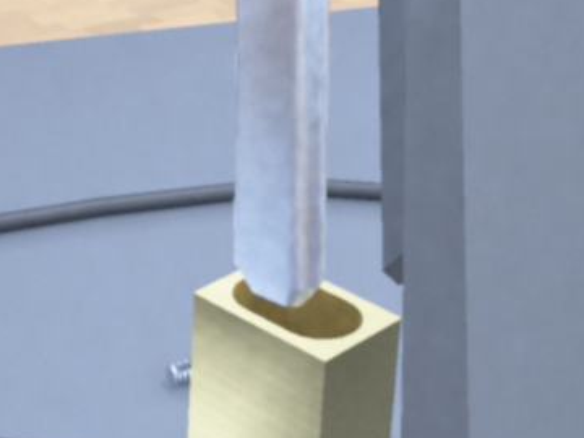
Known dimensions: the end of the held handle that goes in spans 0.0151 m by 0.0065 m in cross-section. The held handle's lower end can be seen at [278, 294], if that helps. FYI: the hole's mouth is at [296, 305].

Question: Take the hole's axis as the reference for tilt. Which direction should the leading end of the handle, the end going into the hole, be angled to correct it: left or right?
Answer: left

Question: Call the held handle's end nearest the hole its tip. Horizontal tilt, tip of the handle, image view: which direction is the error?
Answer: Right

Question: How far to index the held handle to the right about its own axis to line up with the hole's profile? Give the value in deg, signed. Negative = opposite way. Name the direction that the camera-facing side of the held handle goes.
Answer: 0.0

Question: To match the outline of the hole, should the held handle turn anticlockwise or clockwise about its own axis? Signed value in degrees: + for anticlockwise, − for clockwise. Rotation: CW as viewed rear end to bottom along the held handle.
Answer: 0.0

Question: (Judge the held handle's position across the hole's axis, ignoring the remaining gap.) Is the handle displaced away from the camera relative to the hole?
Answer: No

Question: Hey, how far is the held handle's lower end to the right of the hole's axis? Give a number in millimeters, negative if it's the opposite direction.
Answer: -2.9

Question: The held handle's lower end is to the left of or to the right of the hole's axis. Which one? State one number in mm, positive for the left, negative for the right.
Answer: 2.9

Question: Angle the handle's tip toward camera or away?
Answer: away

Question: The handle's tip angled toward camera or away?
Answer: toward

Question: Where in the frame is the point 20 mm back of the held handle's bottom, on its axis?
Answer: [279, 167]

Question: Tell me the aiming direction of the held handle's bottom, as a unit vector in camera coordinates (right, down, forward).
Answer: [0.00, 0.96, 0.28]

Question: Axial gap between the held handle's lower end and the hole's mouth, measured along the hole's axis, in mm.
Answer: 7.0 mm

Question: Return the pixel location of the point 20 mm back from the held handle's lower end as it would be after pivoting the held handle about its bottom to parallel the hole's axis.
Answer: [285, 170]

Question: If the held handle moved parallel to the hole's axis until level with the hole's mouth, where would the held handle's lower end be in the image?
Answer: [275, 336]
